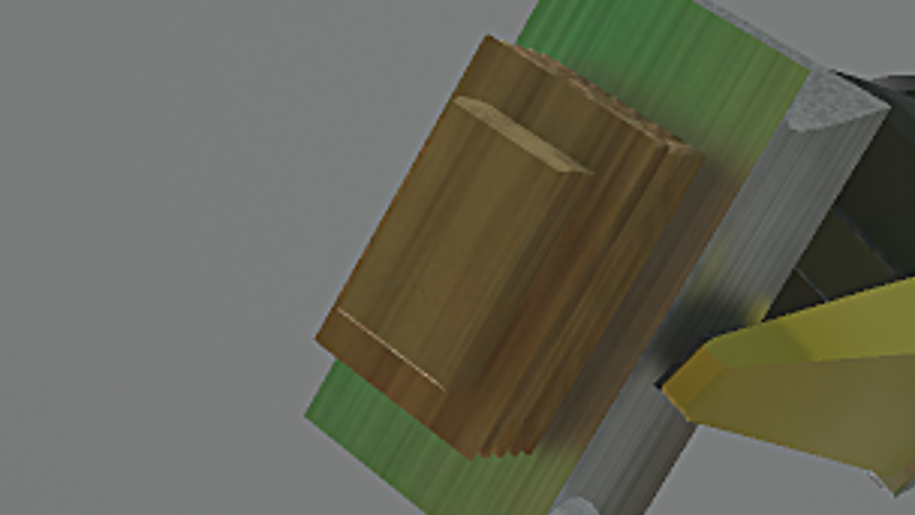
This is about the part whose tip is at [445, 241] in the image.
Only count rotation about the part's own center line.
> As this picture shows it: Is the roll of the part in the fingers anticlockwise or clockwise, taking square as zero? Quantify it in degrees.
13.7° anticlockwise
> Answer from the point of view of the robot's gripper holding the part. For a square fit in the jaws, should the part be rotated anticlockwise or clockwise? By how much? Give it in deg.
13.7° anticlockwise
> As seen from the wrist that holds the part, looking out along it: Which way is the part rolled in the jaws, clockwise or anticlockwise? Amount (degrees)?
13.7° clockwise
